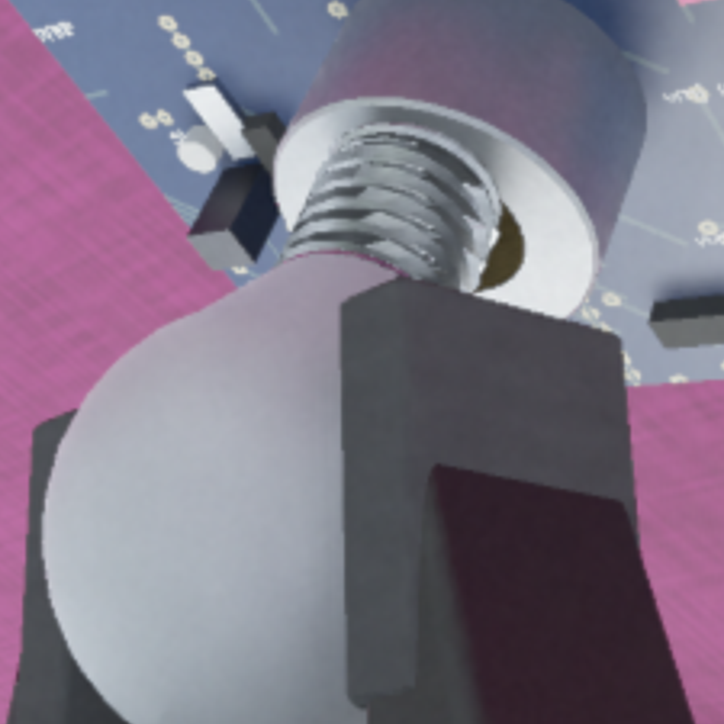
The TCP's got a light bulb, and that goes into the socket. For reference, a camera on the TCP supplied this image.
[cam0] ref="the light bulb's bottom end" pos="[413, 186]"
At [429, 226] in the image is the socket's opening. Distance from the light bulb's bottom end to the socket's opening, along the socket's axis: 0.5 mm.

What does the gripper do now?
Swing the light bulb's rear end 3.2° away from the camera, pivoting on its leading end. Shift the light bulb 2.3 mm right and 4.3 mm away from the camera. Then push it straight in.

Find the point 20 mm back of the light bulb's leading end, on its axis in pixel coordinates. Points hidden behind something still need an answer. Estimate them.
[328, 393]

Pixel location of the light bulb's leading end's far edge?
[390, 240]

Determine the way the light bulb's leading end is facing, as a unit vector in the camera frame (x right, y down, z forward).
[0.34, -0.64, 0.69]

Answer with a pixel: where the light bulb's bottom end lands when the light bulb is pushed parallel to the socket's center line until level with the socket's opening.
[415, 180]
